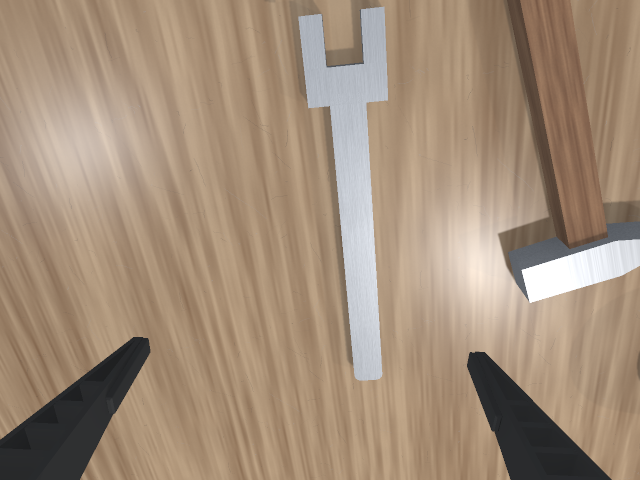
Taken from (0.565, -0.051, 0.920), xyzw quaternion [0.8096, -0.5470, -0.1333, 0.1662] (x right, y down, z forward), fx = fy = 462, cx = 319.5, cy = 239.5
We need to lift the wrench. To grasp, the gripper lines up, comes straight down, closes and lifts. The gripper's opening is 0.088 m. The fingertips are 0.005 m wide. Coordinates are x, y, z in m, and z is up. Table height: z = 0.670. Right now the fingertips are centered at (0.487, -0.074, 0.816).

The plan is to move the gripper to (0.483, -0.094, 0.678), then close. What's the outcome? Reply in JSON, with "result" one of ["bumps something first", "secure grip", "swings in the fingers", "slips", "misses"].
{"result": "secure grip"}

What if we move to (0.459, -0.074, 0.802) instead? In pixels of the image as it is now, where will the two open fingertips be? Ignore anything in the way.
(147, 381) and (414, 393)

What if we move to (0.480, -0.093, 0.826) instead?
(200, 407) and (530, 422)

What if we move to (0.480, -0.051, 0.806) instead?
(82, 315) and (378, 328)

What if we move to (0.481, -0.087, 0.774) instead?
(223, 295) and (462, 305)
